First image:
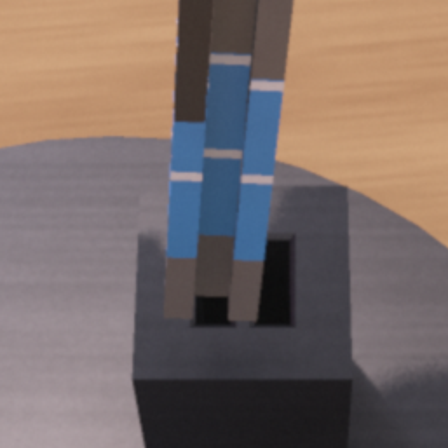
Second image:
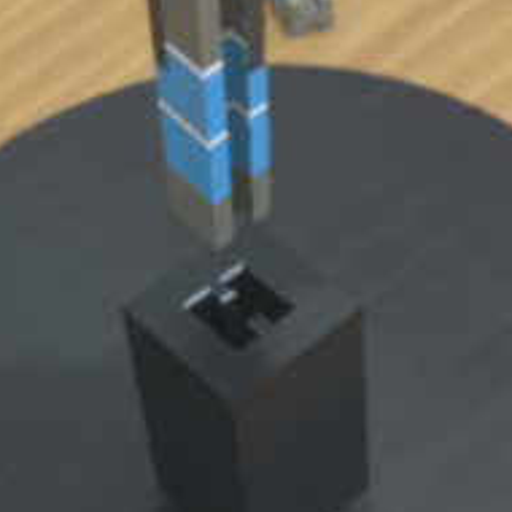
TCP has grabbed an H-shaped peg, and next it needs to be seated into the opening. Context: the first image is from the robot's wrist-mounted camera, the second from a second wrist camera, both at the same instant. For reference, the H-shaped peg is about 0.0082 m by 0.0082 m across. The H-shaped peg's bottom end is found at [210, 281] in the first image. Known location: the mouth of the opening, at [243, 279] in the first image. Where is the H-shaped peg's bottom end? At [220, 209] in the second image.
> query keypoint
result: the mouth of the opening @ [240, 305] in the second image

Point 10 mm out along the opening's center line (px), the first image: [240, 231]
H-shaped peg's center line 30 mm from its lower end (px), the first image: [229, 56]
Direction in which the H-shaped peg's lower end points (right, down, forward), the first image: [-0.07, 0.66, 0.75]
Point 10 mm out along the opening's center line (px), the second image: [233, 247]
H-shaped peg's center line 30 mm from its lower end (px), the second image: [208, 40]
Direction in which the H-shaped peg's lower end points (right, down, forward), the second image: [0.06, 0.63, 0.77]
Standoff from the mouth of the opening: 10.6 mm
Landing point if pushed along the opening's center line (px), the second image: [227, 269]
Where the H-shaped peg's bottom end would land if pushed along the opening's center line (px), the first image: [214, 330]
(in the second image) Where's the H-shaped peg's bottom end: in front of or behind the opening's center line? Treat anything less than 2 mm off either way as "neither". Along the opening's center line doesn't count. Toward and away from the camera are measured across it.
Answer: Behind
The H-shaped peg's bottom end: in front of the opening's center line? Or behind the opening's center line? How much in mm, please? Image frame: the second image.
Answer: Behind, 5.9 mm
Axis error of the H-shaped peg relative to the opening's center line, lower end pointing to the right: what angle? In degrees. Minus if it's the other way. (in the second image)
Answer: -1.7
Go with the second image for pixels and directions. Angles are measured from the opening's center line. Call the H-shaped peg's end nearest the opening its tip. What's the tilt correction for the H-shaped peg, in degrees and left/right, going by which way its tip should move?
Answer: 1.7° right
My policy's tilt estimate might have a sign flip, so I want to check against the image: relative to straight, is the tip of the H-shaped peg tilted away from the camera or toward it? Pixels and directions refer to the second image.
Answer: The tip is tilted away from the camera.
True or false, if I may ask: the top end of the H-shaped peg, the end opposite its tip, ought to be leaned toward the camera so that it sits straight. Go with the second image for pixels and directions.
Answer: False
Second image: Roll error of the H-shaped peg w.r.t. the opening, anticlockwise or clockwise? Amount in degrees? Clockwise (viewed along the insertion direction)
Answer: Anticlockwise, 0.1°
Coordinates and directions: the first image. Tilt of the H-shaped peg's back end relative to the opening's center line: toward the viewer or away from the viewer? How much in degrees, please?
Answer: Away, 9.0°
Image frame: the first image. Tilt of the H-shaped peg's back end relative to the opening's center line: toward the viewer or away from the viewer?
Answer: Away
